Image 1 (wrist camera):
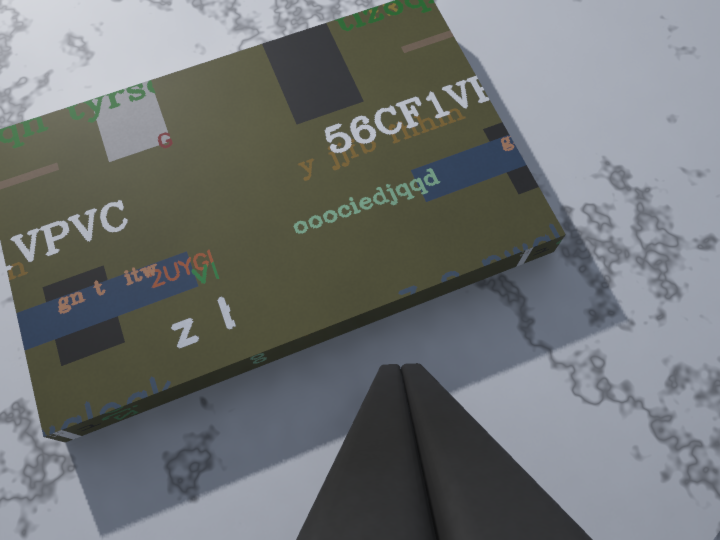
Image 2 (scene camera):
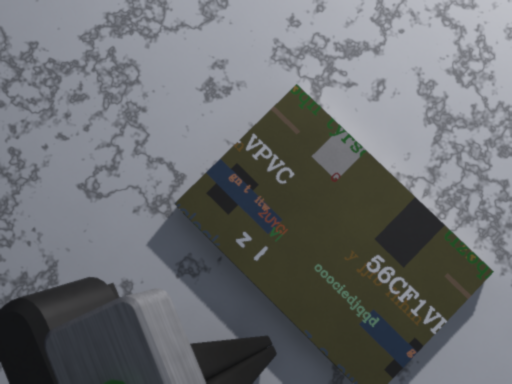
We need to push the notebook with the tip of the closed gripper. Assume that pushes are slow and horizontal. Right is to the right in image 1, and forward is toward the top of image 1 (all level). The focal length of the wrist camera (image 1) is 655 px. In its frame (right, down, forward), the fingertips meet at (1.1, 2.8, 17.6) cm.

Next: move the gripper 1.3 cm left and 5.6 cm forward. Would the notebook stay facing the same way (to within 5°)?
No.

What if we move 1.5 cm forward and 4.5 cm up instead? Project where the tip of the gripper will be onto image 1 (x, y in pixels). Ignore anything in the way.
(408, 257)

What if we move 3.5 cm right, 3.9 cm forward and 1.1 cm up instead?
(529, 223)

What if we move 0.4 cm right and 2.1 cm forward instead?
(413, 298)
